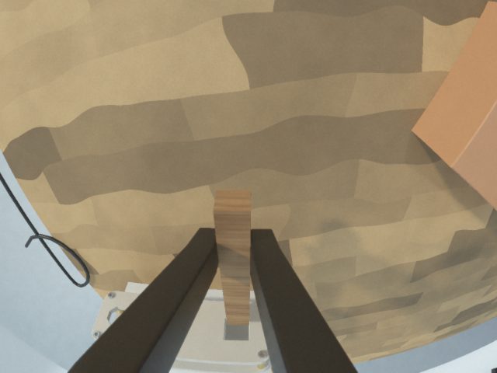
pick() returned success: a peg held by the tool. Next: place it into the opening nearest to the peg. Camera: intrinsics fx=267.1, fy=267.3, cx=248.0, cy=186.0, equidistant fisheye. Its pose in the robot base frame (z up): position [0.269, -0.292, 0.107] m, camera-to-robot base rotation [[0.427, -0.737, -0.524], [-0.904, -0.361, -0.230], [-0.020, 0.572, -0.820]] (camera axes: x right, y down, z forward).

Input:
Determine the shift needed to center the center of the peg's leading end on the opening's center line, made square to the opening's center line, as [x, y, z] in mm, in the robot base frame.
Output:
[-0.5, 1.1, 4.4]
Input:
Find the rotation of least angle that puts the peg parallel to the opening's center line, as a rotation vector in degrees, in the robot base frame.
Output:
[0, 0, 0]
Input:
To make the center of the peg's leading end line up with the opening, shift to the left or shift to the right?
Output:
Left
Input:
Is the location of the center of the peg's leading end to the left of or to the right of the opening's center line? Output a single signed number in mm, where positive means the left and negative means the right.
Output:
-1.7
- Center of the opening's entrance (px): (237, 329)
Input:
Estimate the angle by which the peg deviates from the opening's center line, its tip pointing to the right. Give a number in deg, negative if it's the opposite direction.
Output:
0
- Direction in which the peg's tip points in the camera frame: [0.00, 0.82, 0.57]
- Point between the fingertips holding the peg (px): (235, 241)
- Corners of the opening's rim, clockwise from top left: (225, 318), (249, 319), (248, 339), (224, 339)
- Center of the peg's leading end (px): (238, 315)
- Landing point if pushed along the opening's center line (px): (239, 323)
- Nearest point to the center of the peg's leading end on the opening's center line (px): (236, 321)
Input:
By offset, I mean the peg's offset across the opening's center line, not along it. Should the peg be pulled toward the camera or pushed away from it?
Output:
pulled
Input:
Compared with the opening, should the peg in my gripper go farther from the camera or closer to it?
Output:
It should go closer to the camera.
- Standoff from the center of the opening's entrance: 11.1 mm
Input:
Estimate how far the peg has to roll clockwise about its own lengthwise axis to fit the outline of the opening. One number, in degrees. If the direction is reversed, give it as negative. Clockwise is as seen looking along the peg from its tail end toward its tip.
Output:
0
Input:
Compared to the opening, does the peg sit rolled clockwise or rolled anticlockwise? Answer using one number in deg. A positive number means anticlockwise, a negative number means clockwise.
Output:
0
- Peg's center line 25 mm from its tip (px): (237, 294)
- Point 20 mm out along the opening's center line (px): (235, 314)
